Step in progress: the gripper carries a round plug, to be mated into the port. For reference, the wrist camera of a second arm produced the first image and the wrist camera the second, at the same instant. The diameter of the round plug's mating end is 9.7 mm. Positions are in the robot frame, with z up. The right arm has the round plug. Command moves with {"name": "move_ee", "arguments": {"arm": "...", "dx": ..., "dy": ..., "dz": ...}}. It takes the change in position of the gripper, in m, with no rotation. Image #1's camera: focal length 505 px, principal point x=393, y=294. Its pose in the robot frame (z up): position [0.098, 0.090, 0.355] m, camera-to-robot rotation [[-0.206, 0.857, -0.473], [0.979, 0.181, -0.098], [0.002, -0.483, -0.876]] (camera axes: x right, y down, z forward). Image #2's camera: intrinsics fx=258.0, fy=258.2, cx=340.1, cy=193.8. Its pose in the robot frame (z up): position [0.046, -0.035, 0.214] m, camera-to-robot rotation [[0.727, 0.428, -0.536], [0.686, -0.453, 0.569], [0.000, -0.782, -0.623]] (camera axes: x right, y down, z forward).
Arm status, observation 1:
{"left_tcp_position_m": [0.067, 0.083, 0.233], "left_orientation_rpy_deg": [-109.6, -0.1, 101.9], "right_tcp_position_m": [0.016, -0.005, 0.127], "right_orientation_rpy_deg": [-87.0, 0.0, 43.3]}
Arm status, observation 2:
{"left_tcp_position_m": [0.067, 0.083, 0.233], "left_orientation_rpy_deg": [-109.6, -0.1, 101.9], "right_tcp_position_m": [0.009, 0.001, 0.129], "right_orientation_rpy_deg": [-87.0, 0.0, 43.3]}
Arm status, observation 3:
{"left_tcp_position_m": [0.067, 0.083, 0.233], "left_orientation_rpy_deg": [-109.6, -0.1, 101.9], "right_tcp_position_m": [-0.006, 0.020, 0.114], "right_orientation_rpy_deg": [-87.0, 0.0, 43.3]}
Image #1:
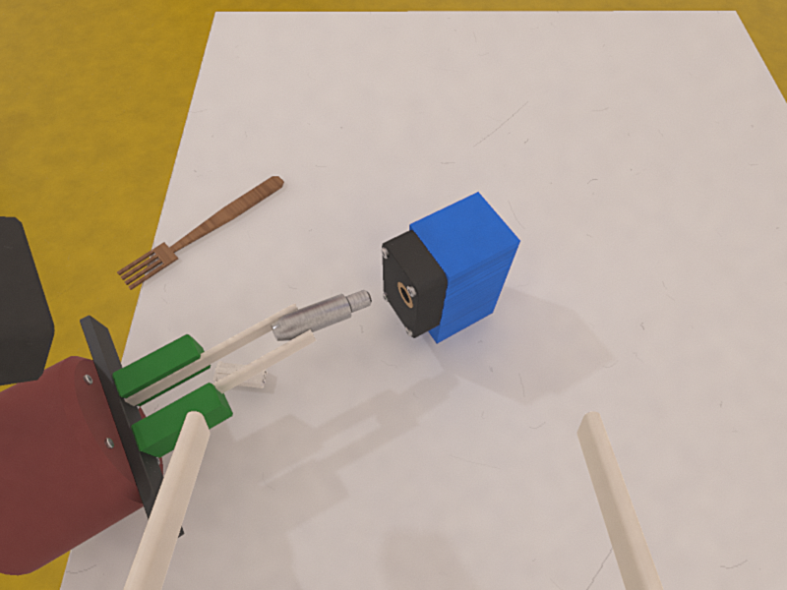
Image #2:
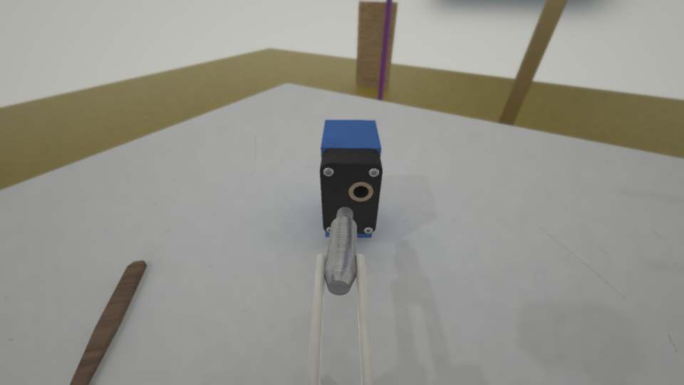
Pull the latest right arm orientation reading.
[-87.0, 0.0, 43.3]
